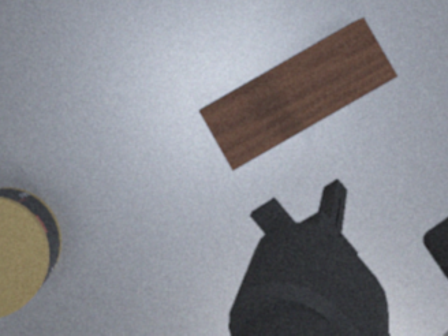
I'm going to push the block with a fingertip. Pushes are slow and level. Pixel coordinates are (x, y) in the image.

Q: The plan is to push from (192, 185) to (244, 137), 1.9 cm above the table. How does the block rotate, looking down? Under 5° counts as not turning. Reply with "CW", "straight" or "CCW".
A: straight
